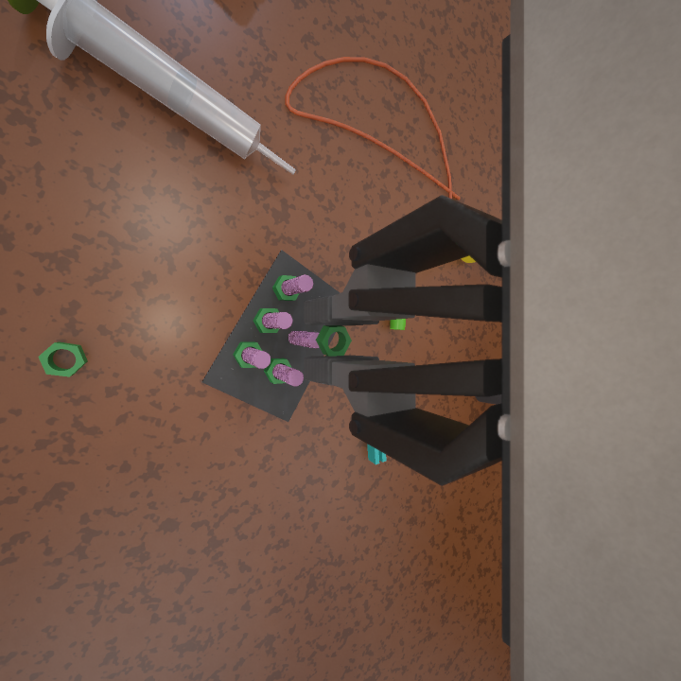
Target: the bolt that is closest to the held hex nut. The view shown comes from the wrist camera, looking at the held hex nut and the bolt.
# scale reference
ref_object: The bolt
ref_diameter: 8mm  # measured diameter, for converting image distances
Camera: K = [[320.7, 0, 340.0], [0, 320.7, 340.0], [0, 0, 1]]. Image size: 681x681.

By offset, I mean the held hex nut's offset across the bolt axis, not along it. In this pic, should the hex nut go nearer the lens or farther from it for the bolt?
Nearer
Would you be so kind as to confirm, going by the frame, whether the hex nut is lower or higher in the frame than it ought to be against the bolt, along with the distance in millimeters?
Higher, 1 mm
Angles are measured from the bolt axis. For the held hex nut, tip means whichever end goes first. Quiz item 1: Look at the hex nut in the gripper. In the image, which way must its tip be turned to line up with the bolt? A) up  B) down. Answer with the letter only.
B
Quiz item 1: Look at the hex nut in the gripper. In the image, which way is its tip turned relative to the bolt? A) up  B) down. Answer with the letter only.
A
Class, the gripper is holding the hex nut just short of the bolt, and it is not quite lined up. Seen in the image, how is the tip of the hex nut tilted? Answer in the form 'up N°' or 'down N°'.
up 7°
